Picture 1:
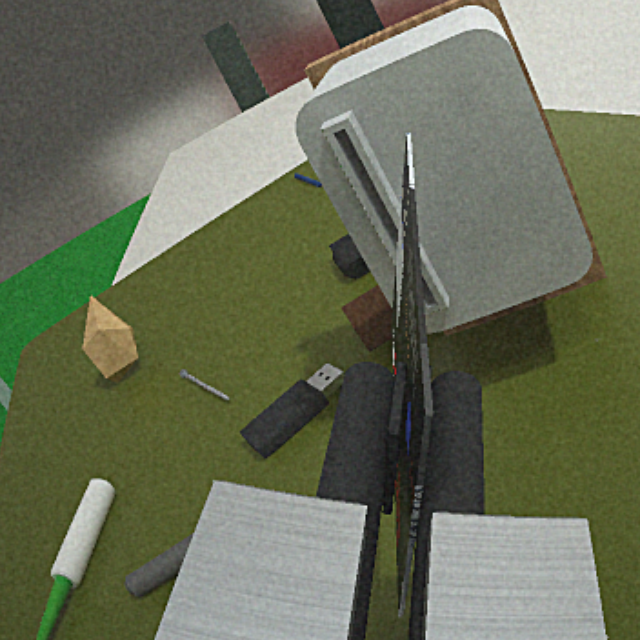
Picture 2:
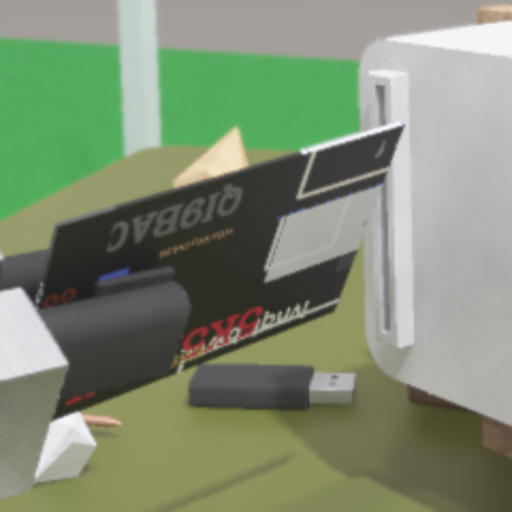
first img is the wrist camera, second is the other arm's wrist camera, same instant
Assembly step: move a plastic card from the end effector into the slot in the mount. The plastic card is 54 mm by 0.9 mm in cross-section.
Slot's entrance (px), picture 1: (388, 224)
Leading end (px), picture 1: (400, 233)
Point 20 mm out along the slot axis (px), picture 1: (381, 264)
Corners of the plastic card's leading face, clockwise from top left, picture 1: (406, 137), (410, 137), (395, 315), (392, 315)
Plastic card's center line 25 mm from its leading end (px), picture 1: (401, 292)
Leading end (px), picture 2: (368, 220)
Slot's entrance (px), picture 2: (382, 210)
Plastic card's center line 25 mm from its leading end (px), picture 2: (281, 250)
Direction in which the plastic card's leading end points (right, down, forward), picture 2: [0.76, -0.15, 0.63]
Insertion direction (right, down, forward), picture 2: [0.80, -0.09, 0.59]
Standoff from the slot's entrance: 7.7 mm
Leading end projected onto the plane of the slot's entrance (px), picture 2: (394, 213)
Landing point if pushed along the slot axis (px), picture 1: (402, 219)

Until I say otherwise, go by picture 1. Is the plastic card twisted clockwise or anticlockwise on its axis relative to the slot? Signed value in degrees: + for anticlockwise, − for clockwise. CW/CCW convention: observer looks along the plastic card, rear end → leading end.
-29

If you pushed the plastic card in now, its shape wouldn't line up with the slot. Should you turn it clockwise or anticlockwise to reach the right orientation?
Turn it anticlockwise.

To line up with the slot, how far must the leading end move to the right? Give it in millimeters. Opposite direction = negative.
-3.3

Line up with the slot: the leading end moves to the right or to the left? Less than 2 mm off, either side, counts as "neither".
Left

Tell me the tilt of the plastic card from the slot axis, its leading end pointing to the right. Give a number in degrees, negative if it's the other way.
-5

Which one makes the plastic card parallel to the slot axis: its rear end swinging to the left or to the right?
Left

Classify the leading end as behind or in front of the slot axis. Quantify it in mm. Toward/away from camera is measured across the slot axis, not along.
2.1 mm in front

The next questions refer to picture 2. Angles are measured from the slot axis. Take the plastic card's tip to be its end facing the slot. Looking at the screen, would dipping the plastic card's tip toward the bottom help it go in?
Yes

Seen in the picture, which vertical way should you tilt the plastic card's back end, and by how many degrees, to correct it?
Up, 4°
